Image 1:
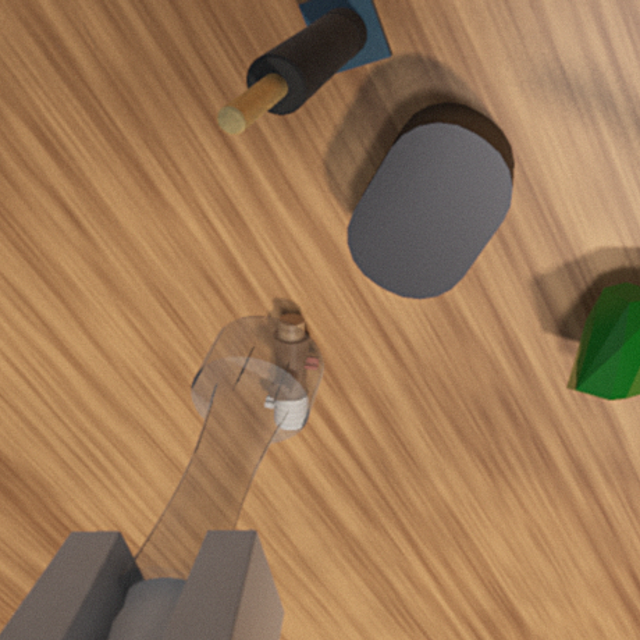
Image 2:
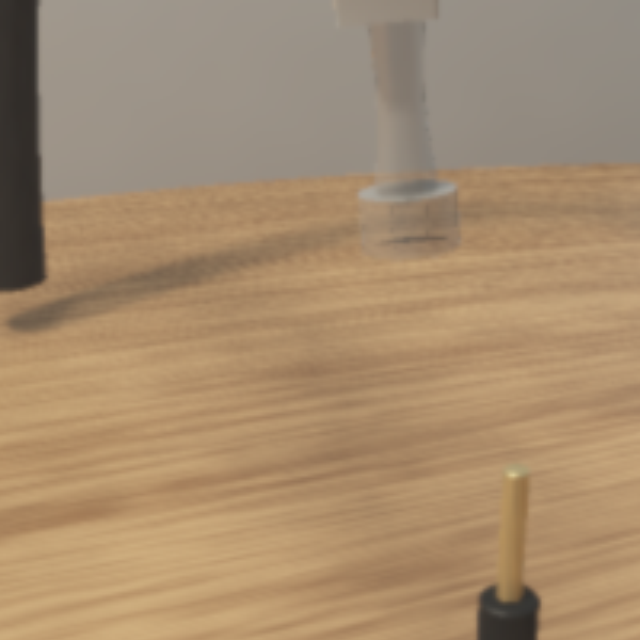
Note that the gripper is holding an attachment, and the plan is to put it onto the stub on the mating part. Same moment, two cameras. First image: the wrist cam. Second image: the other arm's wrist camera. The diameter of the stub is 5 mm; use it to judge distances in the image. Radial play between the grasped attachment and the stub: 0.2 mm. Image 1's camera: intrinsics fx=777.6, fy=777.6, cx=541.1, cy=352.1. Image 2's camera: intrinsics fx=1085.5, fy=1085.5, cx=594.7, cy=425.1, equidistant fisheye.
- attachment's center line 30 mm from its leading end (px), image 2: (398, 52)
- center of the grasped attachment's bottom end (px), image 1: (269, 358)
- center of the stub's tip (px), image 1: (230, 121)
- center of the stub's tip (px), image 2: (516, 469)
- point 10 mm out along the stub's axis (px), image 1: (210, 137)
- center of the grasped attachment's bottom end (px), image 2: (411, 248)
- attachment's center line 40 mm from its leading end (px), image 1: (161, 609)
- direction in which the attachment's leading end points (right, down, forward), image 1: [-0.01, -0.61, 0.79]
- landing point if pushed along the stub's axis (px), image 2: (405, 511)

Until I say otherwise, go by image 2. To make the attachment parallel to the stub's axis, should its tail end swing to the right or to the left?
right
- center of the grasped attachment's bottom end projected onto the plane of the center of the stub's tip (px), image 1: (339, 232)
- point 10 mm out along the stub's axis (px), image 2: (519, 419)

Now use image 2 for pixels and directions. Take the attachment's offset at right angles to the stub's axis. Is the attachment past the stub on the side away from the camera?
No

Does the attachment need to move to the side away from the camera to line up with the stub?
Yes
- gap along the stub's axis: 45 mm
